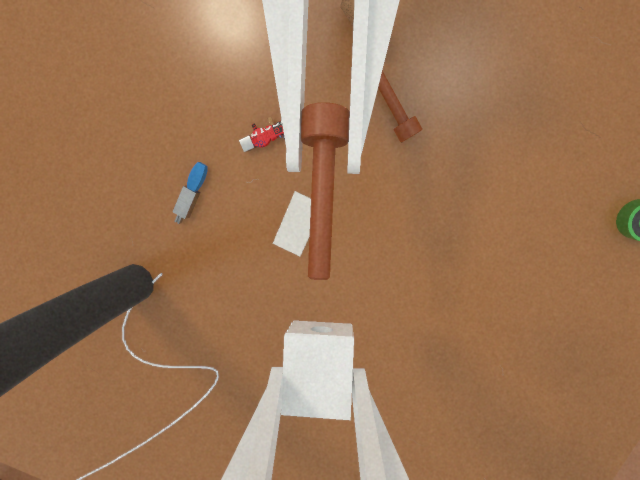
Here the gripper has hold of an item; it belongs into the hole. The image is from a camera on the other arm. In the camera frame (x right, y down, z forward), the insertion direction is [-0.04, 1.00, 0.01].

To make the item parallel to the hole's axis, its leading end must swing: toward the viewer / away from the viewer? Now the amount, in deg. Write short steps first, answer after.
Leading end at [318, 279]
50 mm back along its center line: [323, 157]
If it were straight, that would be at [323, 157]
The difference has a component of 0.2 px away from the viewer
At about 0.56 px/mm, that's 0.2 / 0.56 = 0.4 mm
Its rear end leans asin(0.4 / 50) = 0° that way
=> 0 degrees

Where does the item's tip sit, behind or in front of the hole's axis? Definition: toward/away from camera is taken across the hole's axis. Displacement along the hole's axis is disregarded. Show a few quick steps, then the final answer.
Leading end at [318, 279], hole at [321, 329]
Gap along the axis ≈ 21.4 mm
Pushed straight in, it lands at [316, 330]
Its miss has a component of 1.7 px toward the viewer
Scale that way ≈ 0.64 px/mm
Offset = 1.7 / 0.64 = 2.7 mm
=> in front

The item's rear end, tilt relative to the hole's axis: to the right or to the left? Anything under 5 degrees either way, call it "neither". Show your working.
Leading end at [318, 279]
50 mm back along its center line: [323, 157]
If it were straight, that would be at [323, 157]
The difference has a component of 0.2 px to the right
At about 2.43 px/mm, that's 0.2 / 2.43 = 0.1 mm
Its rear end leans asin(0.1 / 50) = 0° that way
=> neither

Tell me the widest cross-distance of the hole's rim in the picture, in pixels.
22 px

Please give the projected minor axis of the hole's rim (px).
6 px

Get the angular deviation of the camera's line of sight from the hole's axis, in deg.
75 degrees

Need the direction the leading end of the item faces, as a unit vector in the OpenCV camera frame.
[-0.04, 1.00, 0.00]

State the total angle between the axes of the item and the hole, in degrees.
1 degree

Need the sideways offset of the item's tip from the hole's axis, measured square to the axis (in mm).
3.5 mm
